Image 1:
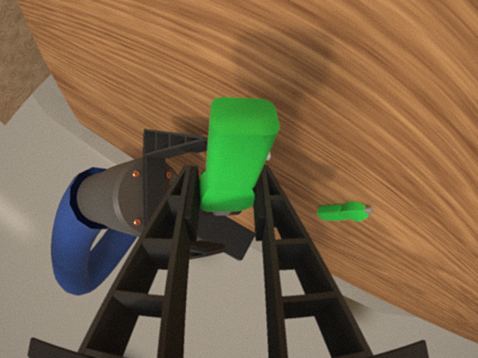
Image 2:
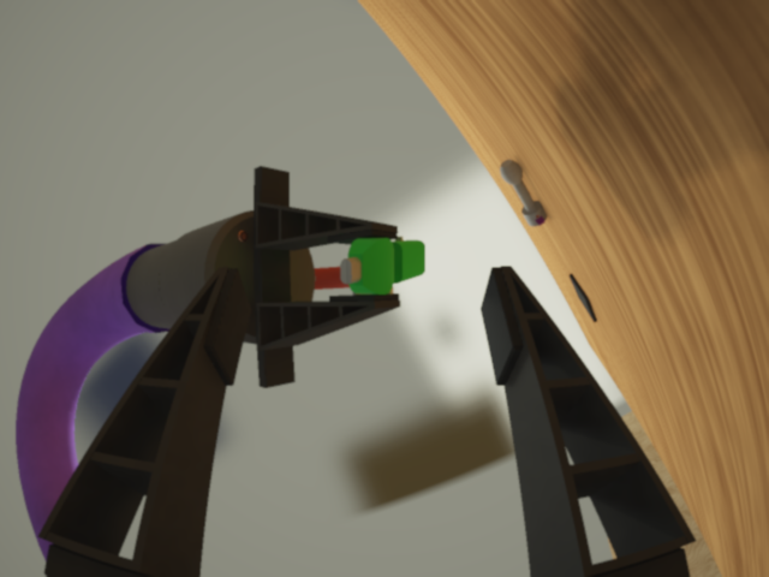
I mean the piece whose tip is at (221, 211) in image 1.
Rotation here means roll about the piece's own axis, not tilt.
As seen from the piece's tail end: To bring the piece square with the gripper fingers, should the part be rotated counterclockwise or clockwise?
clockwise
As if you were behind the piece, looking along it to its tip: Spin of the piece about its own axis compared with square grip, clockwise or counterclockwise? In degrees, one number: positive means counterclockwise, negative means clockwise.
5
